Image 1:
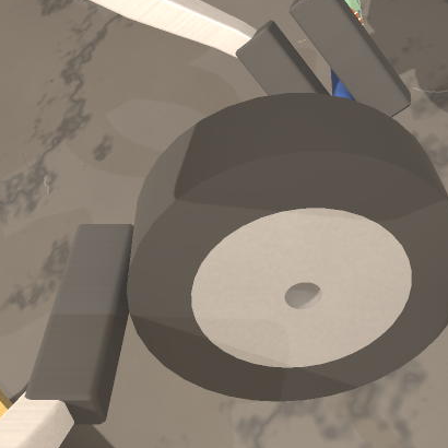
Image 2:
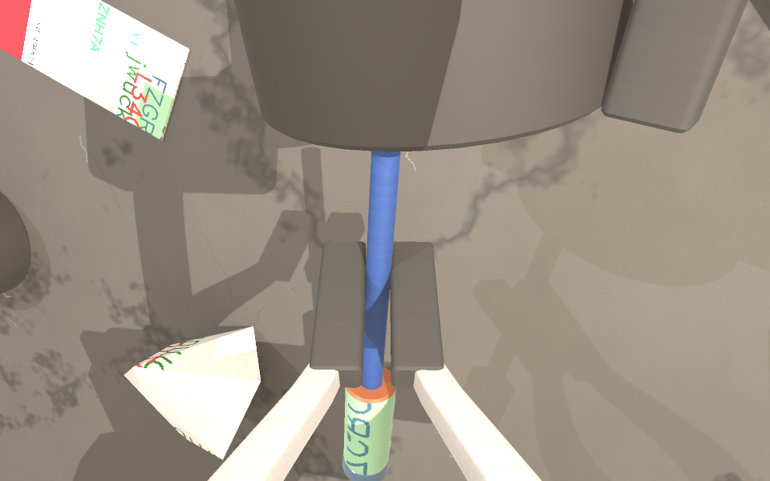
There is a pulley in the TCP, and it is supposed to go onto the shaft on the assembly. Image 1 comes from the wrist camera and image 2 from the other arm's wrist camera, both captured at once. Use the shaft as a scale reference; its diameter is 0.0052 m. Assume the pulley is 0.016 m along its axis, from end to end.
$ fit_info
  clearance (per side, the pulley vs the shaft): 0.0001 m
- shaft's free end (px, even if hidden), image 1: (353, 189)
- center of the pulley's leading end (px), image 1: (291, 226)
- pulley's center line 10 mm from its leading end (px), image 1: (298, 268)
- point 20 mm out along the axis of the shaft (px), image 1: (361, 274)
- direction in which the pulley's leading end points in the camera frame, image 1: [-0.13, -0.62, 0.77]
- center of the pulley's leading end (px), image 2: (432, 88)
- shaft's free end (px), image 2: (386, 152)
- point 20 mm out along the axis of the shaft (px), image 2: (393, 30)
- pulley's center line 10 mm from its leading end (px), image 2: (428, 13)
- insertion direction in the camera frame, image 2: [-0.06, 0.86, 0.51]
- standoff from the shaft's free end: 14.0 mm
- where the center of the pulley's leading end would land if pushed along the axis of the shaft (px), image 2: (423, 178)
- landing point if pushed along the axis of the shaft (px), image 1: (291, 170)
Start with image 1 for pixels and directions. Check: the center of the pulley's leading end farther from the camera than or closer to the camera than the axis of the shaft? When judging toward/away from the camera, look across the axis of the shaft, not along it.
closer
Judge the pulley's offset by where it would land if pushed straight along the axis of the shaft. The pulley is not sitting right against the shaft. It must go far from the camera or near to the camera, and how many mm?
Far from the camera, by 5.5 mm.
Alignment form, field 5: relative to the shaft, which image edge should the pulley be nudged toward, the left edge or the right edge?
Right edge
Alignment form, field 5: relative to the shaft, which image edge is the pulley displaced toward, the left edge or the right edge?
Left edge
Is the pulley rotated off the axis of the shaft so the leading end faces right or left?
left
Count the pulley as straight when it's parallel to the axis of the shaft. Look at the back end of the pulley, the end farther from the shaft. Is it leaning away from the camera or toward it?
Toward it
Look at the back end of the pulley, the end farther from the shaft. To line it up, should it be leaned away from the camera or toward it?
Away
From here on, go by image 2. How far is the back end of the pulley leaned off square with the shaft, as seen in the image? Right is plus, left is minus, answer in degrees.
-9°
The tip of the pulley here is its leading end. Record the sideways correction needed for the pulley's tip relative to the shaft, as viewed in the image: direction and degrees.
Left, 9°
